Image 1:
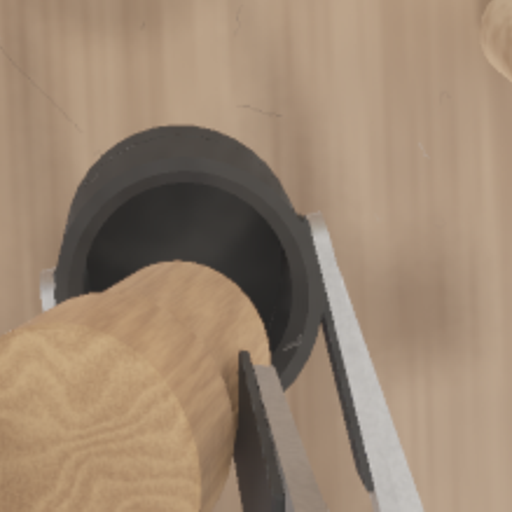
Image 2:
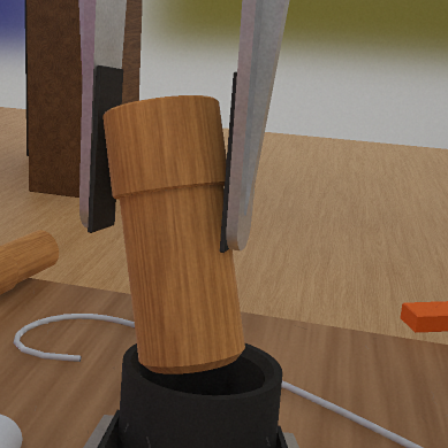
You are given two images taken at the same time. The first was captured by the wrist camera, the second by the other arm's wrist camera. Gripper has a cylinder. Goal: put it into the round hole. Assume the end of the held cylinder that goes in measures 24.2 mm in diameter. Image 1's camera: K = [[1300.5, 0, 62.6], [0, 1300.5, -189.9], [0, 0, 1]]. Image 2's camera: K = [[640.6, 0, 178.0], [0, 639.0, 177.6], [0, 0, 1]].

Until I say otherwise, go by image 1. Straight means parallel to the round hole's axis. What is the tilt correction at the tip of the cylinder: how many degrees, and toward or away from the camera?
8° toward the camera
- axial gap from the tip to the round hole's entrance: 3 mm
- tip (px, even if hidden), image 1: (184, 350)
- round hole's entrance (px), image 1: (187, 293)
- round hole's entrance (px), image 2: (202, 362)
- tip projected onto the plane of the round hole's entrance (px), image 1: (183, 344)
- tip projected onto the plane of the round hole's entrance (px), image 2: (192, 373)
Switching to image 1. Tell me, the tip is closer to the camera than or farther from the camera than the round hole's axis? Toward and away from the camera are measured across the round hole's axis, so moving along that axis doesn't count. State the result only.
farther
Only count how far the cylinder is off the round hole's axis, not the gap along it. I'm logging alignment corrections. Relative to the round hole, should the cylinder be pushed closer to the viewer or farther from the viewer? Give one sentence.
It should be pushed closer to the viewer.
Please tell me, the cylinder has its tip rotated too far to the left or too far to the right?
Too far to the right.
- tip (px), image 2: (193, 361)
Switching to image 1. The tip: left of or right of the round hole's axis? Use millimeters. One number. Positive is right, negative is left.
-1
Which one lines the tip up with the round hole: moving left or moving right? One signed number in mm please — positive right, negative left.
1
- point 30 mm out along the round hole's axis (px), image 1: (197, 367)
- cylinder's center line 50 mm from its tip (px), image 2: (165, 144)
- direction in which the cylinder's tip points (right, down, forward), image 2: [0.13, 0.99, -0.06]
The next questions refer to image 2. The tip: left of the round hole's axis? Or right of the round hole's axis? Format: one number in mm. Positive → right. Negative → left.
-2
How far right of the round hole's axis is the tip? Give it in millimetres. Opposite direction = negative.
-2
